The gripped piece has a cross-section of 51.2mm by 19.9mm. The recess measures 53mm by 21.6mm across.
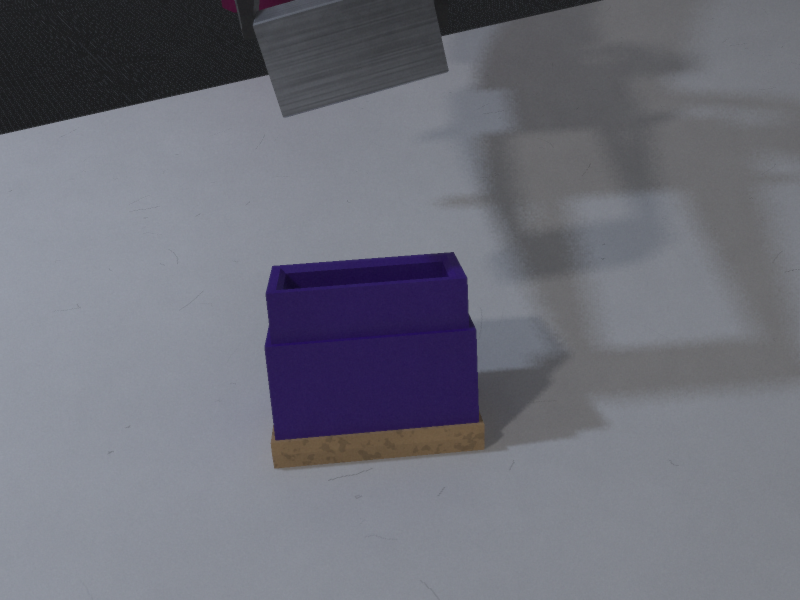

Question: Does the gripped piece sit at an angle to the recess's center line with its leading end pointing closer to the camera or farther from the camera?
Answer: farther

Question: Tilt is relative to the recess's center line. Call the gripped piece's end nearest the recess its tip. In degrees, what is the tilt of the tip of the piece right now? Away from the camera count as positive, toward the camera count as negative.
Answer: +11°

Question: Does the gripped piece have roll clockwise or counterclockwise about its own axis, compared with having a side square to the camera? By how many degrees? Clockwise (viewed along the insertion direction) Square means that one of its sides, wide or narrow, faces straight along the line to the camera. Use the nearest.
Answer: 0°

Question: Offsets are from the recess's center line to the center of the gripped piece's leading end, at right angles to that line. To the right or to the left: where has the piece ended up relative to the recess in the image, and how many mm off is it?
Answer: To the right, 3.7 mm

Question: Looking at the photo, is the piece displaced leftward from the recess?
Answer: No

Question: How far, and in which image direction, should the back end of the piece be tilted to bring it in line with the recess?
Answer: 11° to the right

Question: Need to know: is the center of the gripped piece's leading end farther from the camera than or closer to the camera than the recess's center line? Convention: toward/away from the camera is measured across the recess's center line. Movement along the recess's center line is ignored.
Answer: farther
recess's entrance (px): (365, 271)
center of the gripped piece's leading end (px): (363, 86)
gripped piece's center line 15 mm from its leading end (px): (350, 38)
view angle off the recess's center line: 73°
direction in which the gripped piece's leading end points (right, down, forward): [0.24, 0.84, 0.49]
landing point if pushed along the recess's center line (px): (376, 267)
